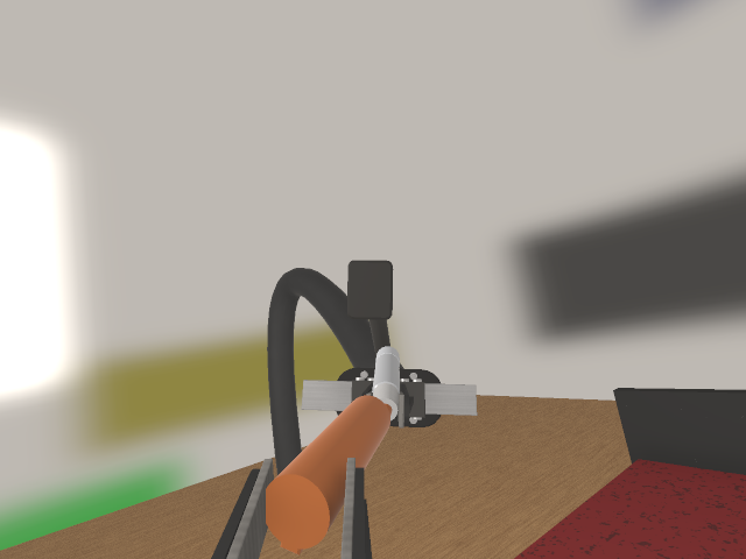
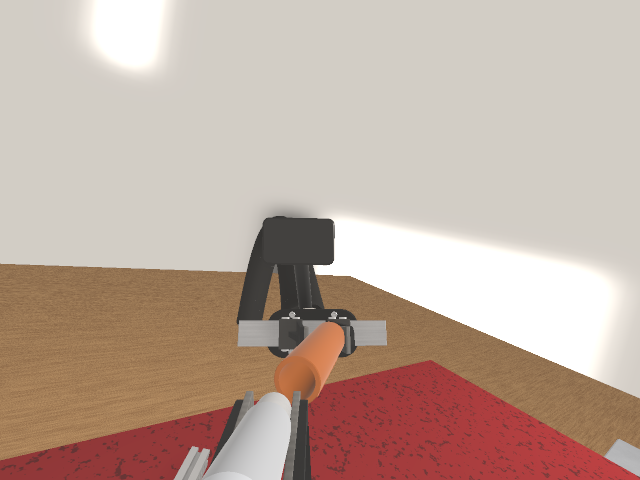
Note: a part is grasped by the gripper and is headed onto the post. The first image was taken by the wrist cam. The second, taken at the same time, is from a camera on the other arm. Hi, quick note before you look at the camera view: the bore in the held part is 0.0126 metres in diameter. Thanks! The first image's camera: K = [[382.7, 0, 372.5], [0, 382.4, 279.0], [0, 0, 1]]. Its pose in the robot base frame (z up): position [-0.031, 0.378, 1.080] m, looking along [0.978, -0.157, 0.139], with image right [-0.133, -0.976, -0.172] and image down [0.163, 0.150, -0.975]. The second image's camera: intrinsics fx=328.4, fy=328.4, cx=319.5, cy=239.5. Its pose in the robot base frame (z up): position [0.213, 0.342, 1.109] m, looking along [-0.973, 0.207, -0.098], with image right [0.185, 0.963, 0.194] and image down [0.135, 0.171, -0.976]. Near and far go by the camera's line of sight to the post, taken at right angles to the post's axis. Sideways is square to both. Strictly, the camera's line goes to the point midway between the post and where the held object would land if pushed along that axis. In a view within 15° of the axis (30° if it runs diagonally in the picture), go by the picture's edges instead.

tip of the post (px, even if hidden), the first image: (384, 421)
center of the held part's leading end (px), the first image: (369, 417)
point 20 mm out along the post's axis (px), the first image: (382, 453)
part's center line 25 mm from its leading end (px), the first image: (345, 447)
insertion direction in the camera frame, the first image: [0.06, -0.16, 0.99]
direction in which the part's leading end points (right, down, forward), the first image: [0.27, -0.01, 0.96]
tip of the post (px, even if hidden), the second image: (277, 402)
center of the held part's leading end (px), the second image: (296, 381)
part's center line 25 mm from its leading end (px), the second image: (314, 357)
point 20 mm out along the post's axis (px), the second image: (284, 386)
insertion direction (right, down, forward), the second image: [0.00, -0.19, -0.98]
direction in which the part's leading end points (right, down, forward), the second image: [-0.21, -0.04, -0.98]
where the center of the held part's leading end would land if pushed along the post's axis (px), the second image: (295, 385)
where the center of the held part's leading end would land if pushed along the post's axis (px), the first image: (370, 408)
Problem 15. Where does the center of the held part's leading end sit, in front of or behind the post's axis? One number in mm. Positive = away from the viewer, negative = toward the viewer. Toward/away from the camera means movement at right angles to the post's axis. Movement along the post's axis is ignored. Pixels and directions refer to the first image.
-4
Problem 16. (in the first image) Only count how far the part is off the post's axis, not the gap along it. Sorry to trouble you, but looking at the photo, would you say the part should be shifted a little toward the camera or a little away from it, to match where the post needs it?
away
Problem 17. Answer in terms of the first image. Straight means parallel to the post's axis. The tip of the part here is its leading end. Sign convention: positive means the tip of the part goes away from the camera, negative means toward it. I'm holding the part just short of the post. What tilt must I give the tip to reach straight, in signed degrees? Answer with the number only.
-7
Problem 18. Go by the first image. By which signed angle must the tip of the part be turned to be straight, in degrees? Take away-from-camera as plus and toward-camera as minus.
-7°
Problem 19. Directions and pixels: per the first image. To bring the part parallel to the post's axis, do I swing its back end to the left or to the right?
right
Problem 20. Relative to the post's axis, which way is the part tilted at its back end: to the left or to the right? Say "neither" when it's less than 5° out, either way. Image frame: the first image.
left
